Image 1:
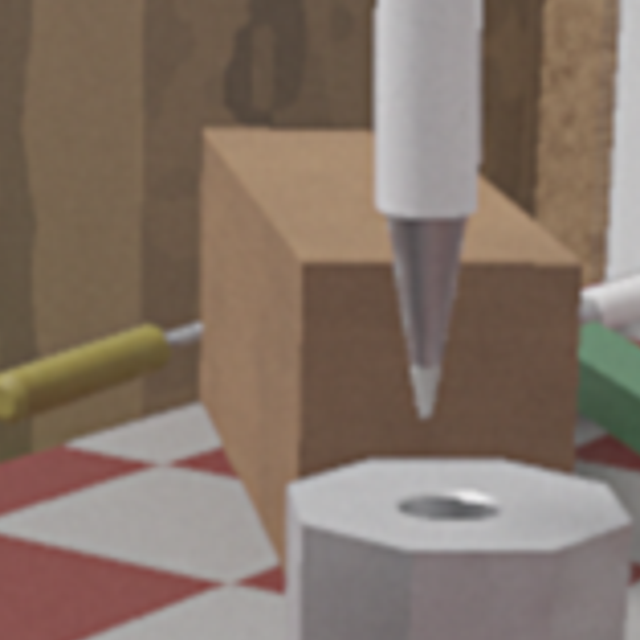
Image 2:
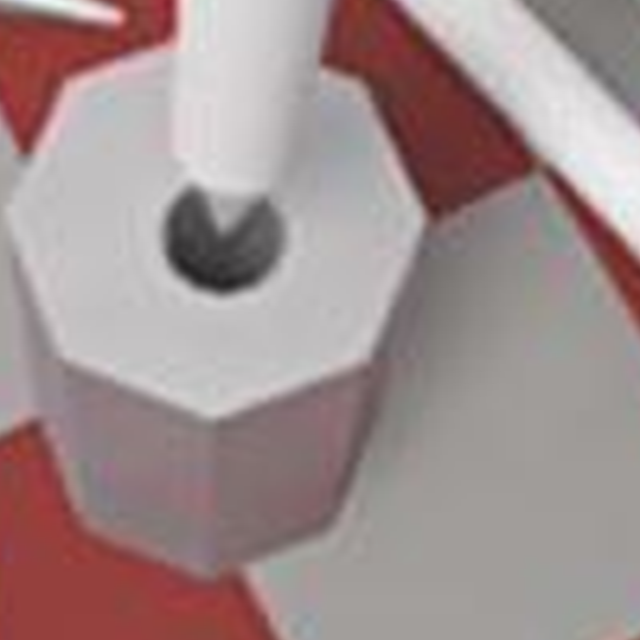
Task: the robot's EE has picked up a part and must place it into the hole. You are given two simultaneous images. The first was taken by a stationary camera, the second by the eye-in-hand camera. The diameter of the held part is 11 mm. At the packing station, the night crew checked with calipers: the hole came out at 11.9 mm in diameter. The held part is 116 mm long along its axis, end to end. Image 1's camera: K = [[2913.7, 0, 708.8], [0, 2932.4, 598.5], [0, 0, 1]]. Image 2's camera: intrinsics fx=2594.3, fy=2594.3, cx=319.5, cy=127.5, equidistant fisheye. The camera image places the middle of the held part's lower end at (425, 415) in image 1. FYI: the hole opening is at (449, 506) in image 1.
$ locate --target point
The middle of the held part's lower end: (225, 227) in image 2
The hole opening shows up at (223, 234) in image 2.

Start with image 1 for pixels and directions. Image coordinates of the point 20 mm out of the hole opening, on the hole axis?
(455, 335)

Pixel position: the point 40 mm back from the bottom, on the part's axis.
(428, 60)

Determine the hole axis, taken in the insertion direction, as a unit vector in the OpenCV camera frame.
[-0.06, 0.95, 0.29]

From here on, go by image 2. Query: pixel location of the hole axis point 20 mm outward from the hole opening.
(226, 152)

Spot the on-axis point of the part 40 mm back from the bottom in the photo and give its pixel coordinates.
(247, 57)

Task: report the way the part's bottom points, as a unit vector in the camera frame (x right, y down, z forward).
[-0.08, 0.37, 0.93]

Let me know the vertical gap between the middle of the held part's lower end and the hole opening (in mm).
11.1 mm

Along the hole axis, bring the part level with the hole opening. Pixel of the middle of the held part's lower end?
(223, 269)

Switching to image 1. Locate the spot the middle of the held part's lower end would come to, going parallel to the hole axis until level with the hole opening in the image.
(422, 510)

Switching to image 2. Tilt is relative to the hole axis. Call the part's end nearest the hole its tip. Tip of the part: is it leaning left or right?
Left.

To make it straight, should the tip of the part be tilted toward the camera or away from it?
The tip should be tilted 2° toward the camera.

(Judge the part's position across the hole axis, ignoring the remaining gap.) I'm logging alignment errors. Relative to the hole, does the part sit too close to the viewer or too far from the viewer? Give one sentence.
It sits too close to the viewer.

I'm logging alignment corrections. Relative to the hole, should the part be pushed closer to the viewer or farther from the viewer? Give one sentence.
It should be pushed farther from the viewer.

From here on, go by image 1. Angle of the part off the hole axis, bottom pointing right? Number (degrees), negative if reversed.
1

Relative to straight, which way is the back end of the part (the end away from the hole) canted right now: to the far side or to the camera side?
Camera side

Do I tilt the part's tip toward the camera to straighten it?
Yes.
